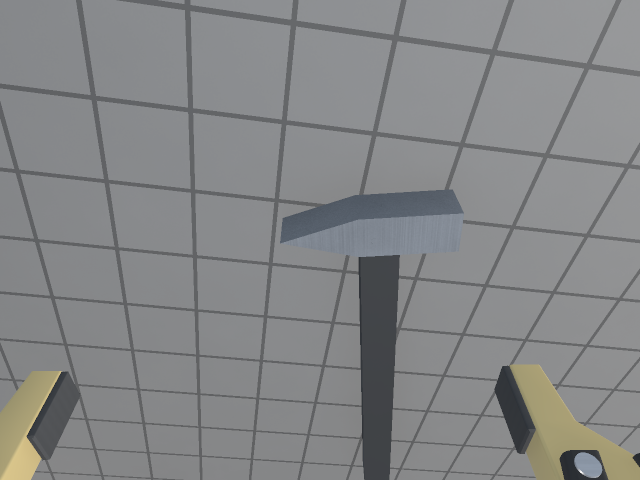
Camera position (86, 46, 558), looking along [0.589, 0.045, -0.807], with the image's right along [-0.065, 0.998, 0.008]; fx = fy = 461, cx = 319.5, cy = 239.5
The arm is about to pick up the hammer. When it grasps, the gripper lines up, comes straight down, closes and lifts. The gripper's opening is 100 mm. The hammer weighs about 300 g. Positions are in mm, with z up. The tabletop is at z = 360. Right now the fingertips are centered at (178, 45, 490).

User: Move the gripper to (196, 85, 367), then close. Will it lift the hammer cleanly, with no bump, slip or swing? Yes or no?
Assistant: No

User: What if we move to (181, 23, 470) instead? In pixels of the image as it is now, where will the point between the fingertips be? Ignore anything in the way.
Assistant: (210, 323)

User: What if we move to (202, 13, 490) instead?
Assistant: (164, 434)
